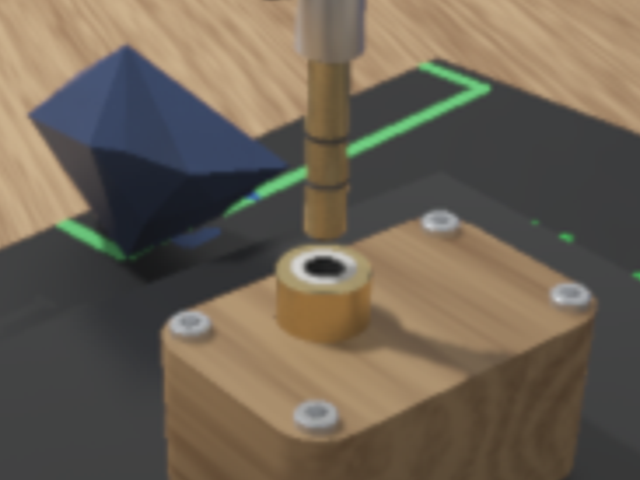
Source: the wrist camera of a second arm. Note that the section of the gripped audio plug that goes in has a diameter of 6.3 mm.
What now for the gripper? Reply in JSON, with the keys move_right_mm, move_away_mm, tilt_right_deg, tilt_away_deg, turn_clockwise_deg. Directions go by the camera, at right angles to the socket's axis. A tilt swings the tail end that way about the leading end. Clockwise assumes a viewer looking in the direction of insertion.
{"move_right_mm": 0.0, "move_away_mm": -0.1, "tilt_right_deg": 0, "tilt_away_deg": 0, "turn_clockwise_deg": 0}
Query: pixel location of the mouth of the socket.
x=324, y=267
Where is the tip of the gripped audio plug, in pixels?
x=325, y=234
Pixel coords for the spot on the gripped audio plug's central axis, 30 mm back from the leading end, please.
x=330, y=49
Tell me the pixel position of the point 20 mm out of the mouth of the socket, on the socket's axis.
x=327, y=150
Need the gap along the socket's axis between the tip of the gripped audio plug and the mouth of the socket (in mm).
6 mm
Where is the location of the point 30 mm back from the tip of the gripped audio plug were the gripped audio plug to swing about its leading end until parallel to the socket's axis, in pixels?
x=329, y=49
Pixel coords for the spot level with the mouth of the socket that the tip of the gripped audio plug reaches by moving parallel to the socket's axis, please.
x=324, y=267
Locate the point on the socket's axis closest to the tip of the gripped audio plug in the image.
x=325, y=234
